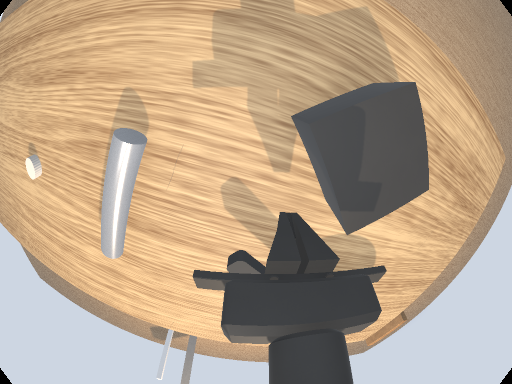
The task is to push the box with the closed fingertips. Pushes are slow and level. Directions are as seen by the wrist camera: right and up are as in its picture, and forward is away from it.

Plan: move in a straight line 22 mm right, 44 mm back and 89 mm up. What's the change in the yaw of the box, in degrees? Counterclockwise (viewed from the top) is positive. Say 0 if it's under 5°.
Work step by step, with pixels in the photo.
The push goes from (287, 216) to (325, 96).
In the photo, it goes mostly up.
The center of mass is at (366, 151).
The push's line passes left of the center of mass.
Pushing up, left of the center of mass, turns it clockwise.
Answer: -32

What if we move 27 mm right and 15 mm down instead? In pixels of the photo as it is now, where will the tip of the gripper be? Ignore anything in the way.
(315, 232)

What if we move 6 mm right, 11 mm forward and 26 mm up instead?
(291, 186)
